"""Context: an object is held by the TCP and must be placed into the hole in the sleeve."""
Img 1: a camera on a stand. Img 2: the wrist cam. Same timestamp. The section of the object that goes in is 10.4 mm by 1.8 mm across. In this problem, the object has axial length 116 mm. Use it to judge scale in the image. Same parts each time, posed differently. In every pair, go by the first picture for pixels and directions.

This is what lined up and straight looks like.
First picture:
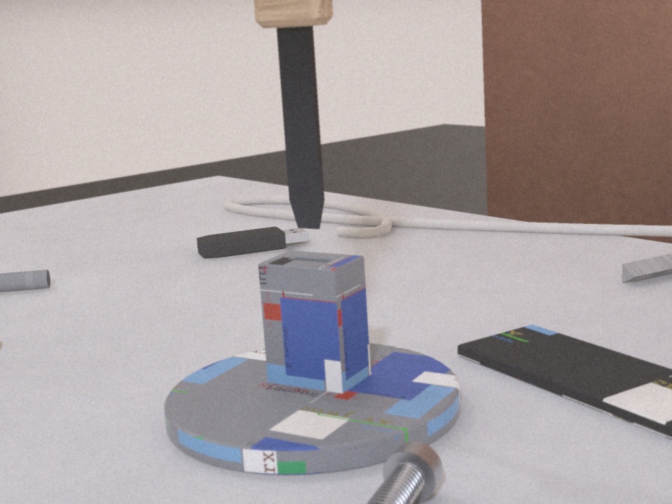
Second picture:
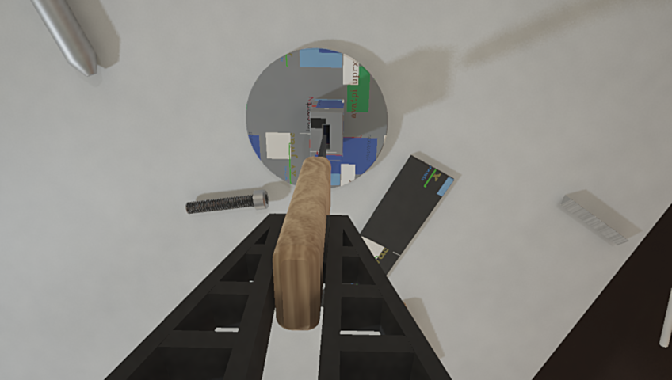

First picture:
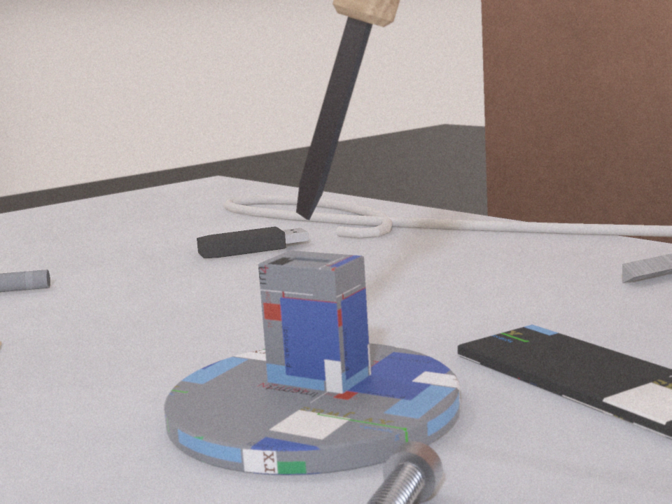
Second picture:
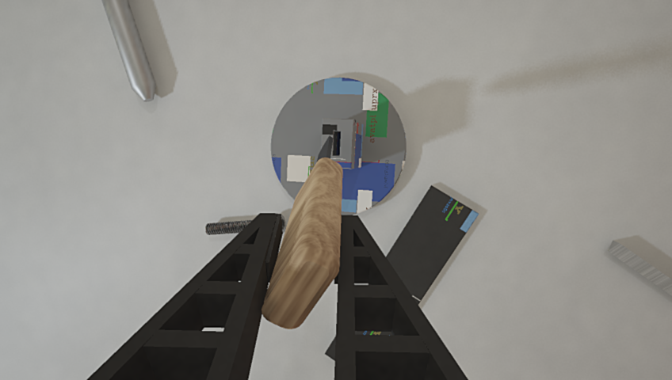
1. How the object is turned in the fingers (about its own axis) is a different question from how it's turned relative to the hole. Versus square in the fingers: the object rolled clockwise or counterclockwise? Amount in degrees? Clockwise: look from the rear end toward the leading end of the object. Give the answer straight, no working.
30° clockwise

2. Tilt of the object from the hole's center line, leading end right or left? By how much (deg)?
20° left
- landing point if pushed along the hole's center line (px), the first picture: (305, 261)

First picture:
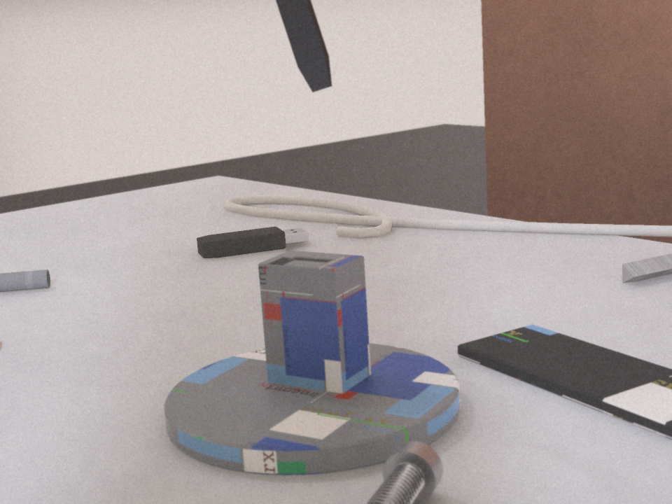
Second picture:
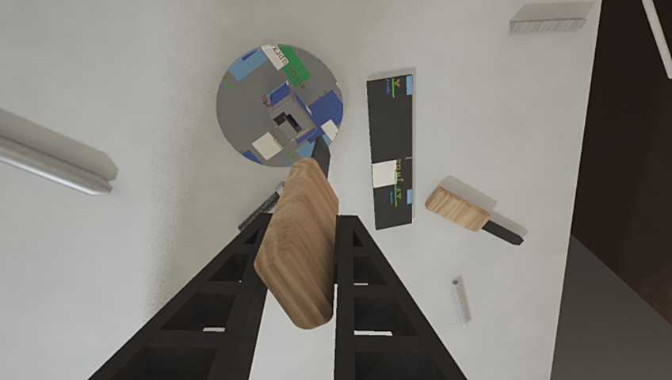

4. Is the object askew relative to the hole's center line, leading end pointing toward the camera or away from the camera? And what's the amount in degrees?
4° toward

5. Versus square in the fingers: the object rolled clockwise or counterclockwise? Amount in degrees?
29° counterclockwise

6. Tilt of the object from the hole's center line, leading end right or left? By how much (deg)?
14° right
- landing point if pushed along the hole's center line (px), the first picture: (332, 248)
